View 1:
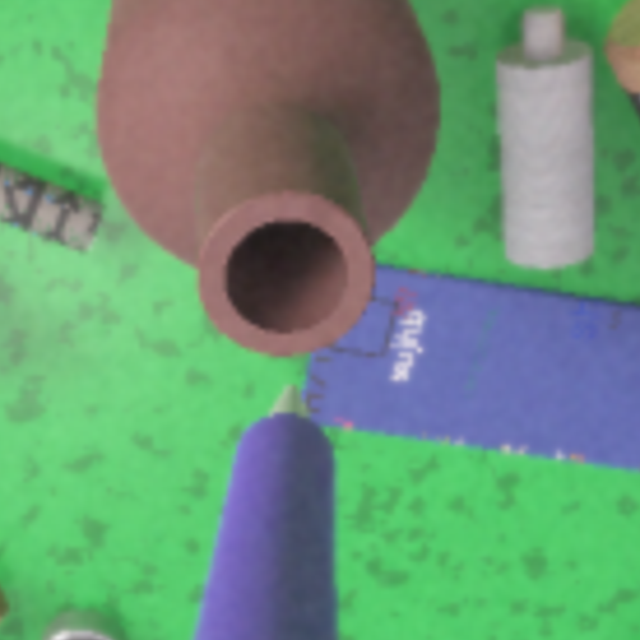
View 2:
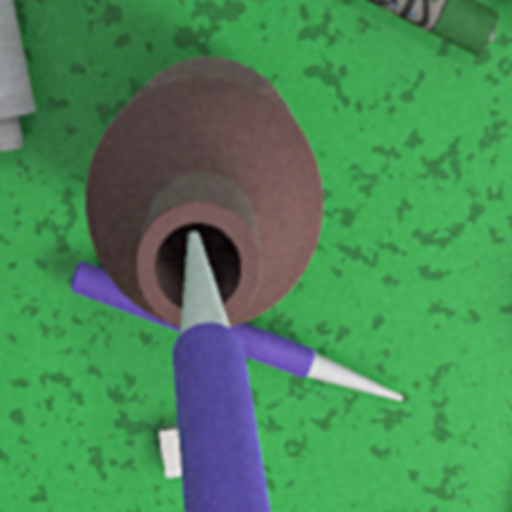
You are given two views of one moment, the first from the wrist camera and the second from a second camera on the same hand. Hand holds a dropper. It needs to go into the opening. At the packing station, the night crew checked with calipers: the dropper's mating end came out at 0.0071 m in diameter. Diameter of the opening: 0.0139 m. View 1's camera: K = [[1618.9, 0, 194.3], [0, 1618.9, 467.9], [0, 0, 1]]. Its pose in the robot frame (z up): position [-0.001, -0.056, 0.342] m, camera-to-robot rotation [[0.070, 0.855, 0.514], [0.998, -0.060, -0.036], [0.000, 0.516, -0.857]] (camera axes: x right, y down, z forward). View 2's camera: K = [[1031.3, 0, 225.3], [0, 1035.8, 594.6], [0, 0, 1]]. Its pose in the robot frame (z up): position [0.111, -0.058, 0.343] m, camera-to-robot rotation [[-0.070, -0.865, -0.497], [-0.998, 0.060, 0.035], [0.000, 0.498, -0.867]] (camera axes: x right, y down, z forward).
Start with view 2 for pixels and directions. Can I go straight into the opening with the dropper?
Not yet. Tilt the dropper's rear end 5° left and 16° up in the image, pivoting on its tip. Move the dropper 7.3 mm down in the image. Then slide it straight in.
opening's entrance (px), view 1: (286, 277)
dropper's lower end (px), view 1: (292, 390)
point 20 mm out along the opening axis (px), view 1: (295, 359)
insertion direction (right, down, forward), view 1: [0.00, -0.52, 0.86]
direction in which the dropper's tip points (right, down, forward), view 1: [0.08, -0.25, 0.96]
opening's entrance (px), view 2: (198, 268)
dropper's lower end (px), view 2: (193, 236)
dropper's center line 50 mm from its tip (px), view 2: (220, 454)
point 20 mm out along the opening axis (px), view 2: (194, 300)
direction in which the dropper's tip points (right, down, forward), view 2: [-0.08, -0.72, 0.69]
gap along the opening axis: 13.2 mm
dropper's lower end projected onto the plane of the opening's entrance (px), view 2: (196, 219)
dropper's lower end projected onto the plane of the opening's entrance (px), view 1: (286, 336)
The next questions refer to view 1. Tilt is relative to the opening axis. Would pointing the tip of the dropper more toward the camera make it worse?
No
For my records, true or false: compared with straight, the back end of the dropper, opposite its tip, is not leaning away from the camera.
True
